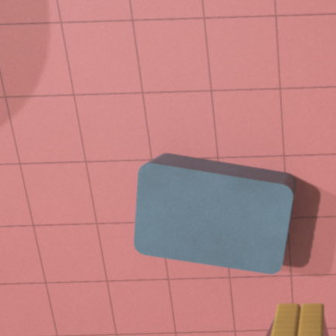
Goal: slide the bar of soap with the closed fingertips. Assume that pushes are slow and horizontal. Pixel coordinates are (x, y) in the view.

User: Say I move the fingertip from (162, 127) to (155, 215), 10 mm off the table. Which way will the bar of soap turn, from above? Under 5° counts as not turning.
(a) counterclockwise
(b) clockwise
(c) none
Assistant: a
